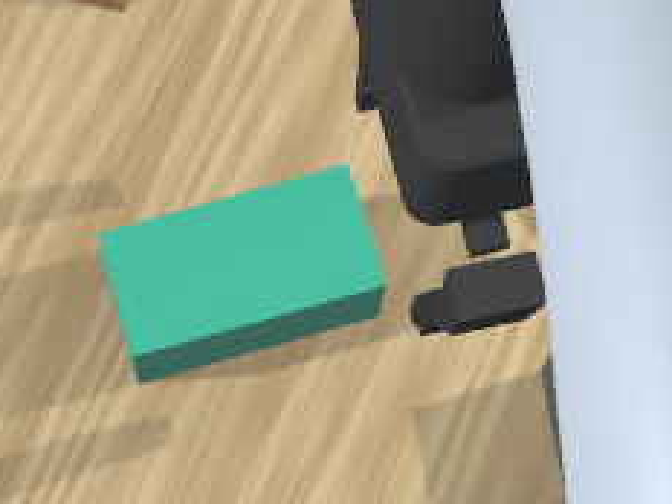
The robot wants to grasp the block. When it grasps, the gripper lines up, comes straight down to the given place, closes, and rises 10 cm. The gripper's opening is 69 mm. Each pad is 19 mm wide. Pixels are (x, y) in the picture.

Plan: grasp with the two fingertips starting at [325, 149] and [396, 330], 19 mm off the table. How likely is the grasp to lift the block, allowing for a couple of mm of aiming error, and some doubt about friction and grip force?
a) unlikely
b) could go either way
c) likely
c
